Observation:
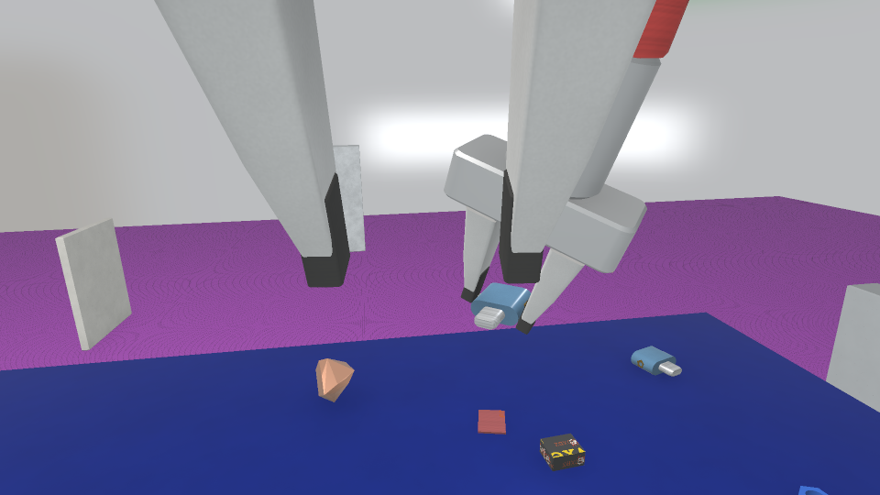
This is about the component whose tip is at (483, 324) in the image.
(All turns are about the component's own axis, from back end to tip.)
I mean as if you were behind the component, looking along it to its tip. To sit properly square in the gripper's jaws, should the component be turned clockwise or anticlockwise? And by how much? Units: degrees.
22.0 degrees anticlockwise

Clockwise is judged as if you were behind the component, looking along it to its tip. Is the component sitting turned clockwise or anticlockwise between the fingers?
clockwise
